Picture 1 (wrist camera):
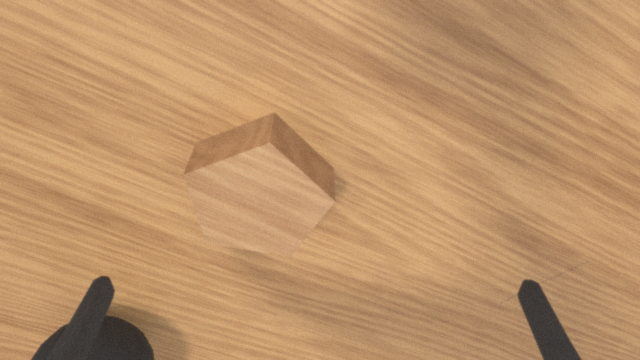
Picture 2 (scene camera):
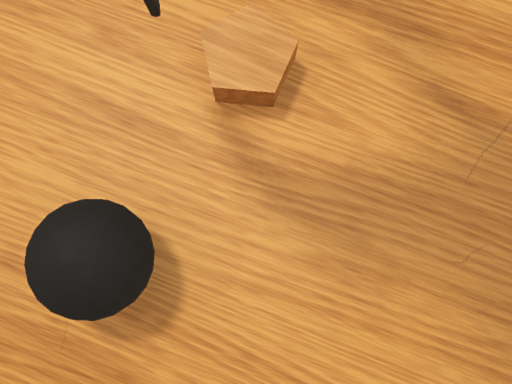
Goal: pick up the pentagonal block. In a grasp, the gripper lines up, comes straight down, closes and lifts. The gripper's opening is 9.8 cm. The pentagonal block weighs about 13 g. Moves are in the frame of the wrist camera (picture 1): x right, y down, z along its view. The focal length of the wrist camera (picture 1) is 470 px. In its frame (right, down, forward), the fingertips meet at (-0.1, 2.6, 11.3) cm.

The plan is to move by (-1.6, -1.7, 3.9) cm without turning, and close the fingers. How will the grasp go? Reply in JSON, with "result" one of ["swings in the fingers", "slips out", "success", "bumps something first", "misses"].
{"result": "success"}

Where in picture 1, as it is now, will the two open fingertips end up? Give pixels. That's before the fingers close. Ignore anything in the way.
(116, 203) and (419, 206)

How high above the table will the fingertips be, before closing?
0.6 cm
